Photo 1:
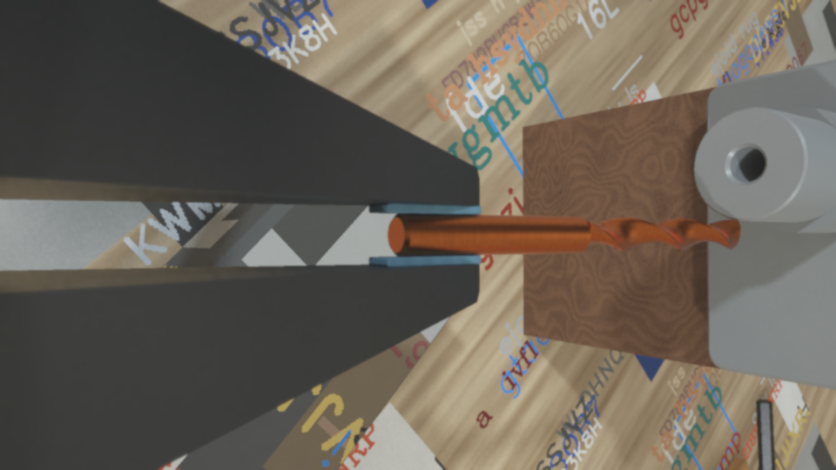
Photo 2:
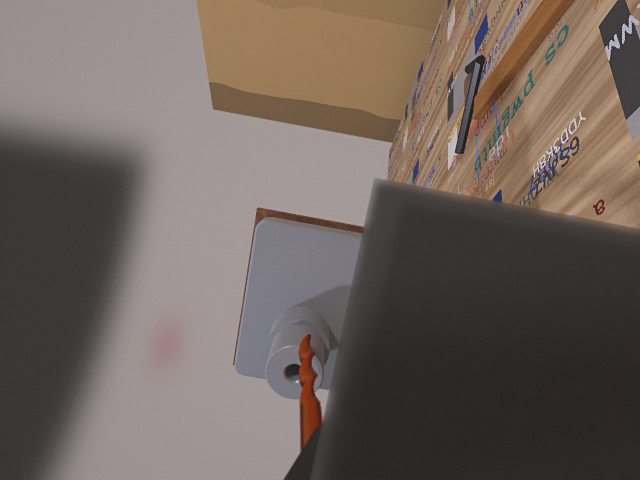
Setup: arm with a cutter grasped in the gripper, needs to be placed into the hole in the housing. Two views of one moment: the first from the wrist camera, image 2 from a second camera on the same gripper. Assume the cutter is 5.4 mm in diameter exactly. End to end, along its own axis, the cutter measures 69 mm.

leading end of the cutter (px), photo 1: (733, 234)
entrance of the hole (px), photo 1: (745, 164)
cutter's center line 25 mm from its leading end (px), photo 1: (638, 234)
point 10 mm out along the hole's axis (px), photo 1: (714, 160)
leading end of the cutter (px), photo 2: (306, 341)
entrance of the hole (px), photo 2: (294, 373)
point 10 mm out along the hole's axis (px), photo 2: (291, 389)
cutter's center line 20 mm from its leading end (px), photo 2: (308, 371)
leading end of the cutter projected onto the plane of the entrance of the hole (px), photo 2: (306, 340)
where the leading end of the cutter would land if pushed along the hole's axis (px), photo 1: (734, 234)

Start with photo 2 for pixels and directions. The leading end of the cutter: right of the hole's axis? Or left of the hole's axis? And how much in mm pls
2.6 mm right

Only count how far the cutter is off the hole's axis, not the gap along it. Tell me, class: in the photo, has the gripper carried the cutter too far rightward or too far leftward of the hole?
It has carried it too far rightward.

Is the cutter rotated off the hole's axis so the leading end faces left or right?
left

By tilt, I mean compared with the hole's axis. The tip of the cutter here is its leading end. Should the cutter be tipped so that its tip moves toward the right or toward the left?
Its tip should move toward the right.

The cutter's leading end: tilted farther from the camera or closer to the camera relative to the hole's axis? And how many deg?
0°

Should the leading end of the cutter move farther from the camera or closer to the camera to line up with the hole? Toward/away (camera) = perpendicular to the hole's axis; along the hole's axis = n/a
farther

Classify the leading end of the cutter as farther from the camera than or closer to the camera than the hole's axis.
closer

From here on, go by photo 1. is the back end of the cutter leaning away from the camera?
yes

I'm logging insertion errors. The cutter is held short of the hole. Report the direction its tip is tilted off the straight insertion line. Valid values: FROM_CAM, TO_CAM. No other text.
TO_CAM
